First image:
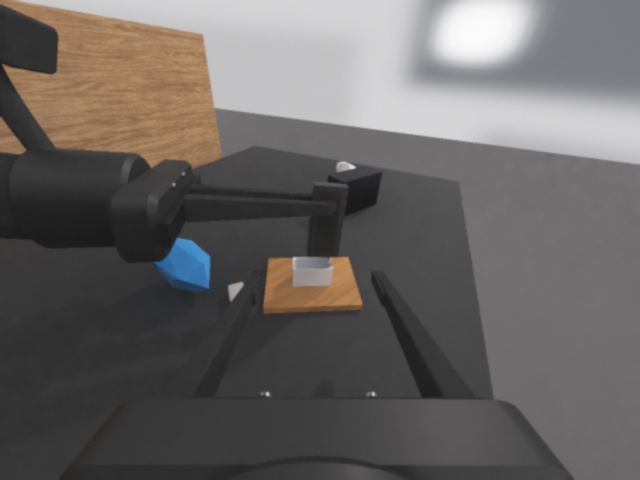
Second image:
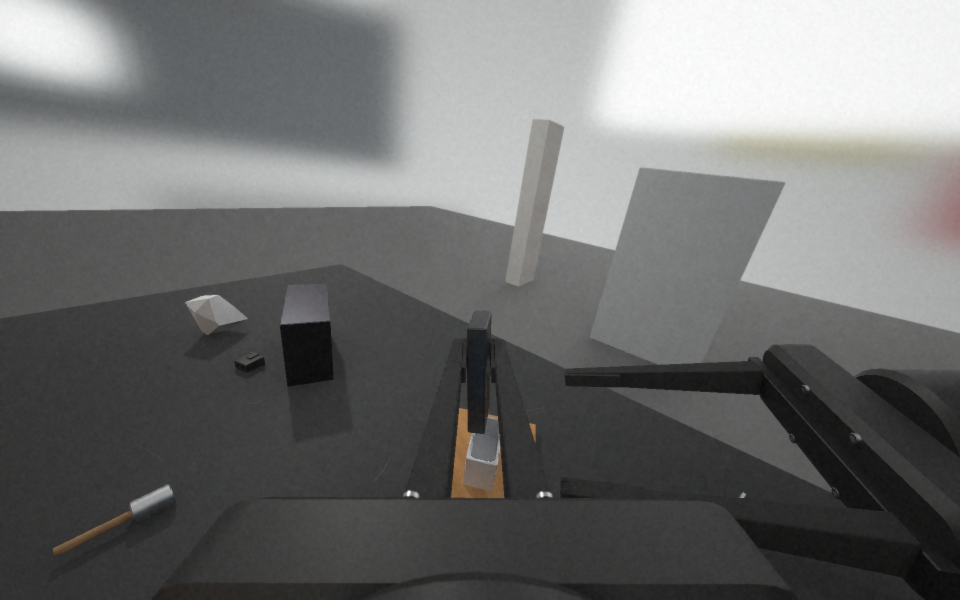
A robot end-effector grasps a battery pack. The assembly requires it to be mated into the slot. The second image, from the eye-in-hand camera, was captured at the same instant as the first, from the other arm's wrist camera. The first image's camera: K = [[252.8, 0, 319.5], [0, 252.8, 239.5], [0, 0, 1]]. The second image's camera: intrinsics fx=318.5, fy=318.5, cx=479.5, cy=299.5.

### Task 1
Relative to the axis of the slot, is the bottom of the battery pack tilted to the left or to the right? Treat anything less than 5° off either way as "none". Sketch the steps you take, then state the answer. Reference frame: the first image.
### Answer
Bottom at [322, 254]
50 mm back along its center line: [327, 209]
If it were straight, that would be at [325, 211]
The difference has a component of 2.4 px to the right
At about 1.07 px/mm, that's 2.4 / 1.07 = 2.2 mm
Its top leans asin(2.2 / 50) = 3° that way, so its bottom points to the left
So: none
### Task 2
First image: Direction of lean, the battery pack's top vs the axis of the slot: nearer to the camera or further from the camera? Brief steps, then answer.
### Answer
Bottom at [322, 254]
50 mm back along its center line: [327, 209]
If it were straight, that would be at [325, 211]
The difference has a component of 3.4 px further from the camera
At about 0.49 px/mm, that's 3.4 / 0.49 = 6.9 mm
Its top leans asin(6.9 / 50) = 8° that way, so its bottom points nearer to the camera
So: Further
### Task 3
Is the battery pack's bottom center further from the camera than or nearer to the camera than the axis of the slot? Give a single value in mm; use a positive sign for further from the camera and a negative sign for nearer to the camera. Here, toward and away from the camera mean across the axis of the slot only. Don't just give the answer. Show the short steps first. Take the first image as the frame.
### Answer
The first image: bottom at [322, 254], slot at [312, 263]
The second image: bottom at [479, 418], slot at [486, 437]
Let g be the gap along the axis, d the offset away from the first image's camera, and s the offset to the right in the first image
s ≈ 9.5 mm
In the first image it looks 8.9 mm out along the axis: 0.77 g + 0.63 d - 0.02 s = 8.9
In the second image it looks -7.0 mm across the axis (right is positive): -0.99 d + 0.13 s = -7.0
Solving: g = 5.0 mm, d = 8.3 mm
So: 8.3
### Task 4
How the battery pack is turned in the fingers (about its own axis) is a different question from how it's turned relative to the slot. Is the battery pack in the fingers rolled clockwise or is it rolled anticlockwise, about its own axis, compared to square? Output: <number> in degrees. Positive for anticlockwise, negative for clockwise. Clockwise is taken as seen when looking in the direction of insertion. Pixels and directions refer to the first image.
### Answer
-8
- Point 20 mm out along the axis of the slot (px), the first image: [312, 247]
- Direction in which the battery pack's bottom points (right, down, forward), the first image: [-0.11, 0.89, 0.44]
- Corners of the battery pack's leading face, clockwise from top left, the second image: [475, 404], [488, 405], [483, 434], [468, 432]
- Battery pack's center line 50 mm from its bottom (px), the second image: [479, 353]
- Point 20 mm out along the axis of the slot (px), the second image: [490, 413]
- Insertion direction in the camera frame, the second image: [-0.13, 0.92, 0.38]
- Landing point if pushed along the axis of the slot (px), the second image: [478, 423]
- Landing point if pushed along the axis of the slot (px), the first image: [321, 258]
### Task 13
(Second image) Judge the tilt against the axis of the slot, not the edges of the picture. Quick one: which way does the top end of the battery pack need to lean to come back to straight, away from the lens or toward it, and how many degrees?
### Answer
Toward the lens, 4°
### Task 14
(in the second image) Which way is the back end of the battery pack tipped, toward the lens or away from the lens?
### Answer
Away from the lens
